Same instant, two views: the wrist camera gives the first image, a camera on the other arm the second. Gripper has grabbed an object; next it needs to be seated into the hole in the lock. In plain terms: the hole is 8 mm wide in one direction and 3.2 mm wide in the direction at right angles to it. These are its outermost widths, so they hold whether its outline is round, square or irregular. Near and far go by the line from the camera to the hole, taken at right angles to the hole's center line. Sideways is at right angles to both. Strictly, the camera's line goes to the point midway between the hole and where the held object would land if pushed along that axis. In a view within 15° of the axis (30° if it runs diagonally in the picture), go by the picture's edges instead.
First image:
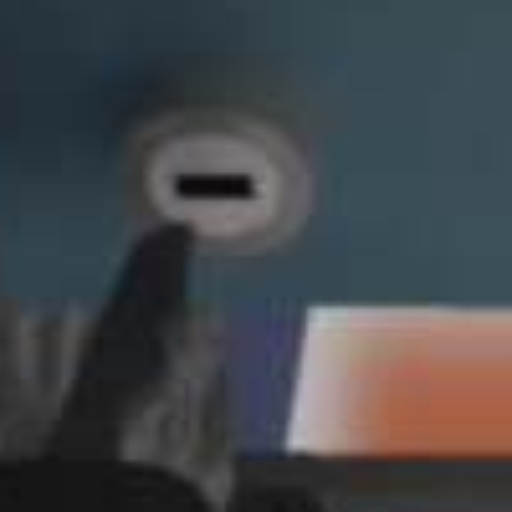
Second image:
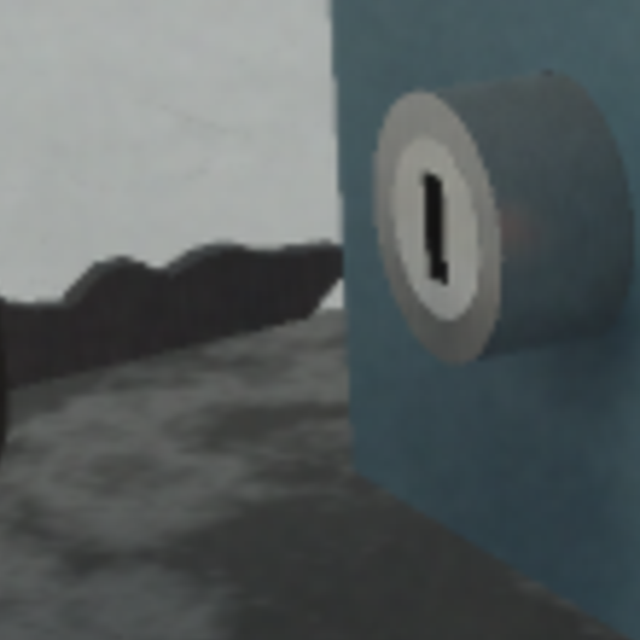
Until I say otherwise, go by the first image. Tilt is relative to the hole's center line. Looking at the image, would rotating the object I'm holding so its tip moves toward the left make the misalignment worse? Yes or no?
No
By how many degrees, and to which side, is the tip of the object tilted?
2.4° to the right
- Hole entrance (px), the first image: (214, 186)
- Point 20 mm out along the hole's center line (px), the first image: (165, 340)
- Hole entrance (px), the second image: (435, 228)
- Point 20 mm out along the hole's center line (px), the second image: (179, 272)
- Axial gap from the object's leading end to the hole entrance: 0.75 cm
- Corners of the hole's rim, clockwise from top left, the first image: (172, 174), (252, 174), (255, 198), (176, 198)
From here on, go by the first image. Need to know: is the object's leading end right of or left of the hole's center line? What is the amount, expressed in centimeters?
0.15 cm left
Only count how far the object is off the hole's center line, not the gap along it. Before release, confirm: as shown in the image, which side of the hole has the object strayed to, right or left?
Left
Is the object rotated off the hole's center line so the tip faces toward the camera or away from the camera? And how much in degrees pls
1.6° toward
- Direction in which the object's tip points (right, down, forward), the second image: [0.89, -0.21, 0.40]
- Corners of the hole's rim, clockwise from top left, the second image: (423, 170), (443, 178), (448, 286), (427, 277)
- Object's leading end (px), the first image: (183, 230)
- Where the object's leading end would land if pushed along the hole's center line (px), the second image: (429, 241)
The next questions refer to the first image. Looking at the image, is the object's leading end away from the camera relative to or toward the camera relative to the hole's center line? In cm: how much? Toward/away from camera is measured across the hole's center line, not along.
0.06 cm toward
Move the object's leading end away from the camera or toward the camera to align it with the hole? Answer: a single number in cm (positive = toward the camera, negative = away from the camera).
-0.06
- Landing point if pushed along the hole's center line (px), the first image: (201, 178)
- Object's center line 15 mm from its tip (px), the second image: (142, 301)
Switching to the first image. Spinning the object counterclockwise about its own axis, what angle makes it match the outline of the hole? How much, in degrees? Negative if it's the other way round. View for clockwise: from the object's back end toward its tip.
0.2
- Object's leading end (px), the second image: (335, 257)
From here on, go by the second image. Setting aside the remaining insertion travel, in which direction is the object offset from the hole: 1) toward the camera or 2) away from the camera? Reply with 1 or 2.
2
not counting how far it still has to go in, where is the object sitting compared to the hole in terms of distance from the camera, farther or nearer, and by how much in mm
farther, 1.3 mm
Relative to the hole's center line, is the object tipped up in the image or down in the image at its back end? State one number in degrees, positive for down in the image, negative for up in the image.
2.9
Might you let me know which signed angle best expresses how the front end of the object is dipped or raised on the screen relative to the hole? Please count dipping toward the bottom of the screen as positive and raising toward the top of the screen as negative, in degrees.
-2.9°
